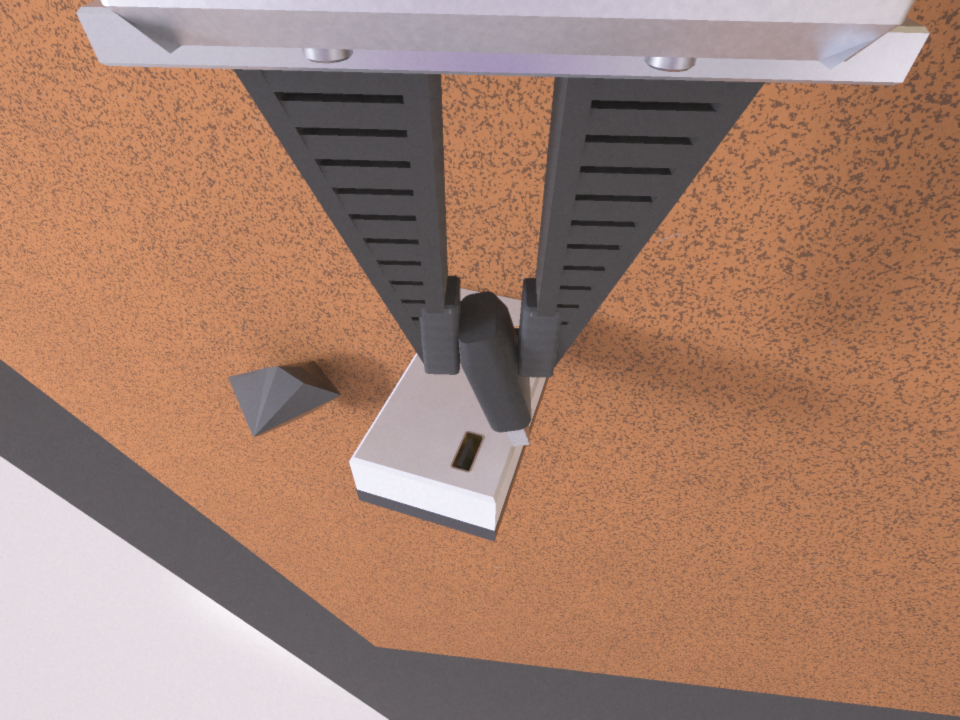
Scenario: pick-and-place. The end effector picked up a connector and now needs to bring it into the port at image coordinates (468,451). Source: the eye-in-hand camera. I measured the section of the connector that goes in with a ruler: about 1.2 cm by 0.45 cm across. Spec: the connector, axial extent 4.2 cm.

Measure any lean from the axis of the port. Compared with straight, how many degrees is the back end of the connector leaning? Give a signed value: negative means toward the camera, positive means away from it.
-8°
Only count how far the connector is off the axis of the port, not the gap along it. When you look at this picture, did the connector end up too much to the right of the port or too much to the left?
right
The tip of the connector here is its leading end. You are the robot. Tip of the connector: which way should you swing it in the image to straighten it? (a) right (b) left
b
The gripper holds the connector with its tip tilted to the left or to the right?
The tip is tilted to the right.
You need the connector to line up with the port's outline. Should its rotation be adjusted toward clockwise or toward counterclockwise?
It should be adjusted toward clockwise.
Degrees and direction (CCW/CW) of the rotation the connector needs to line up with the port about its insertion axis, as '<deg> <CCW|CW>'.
16 CW
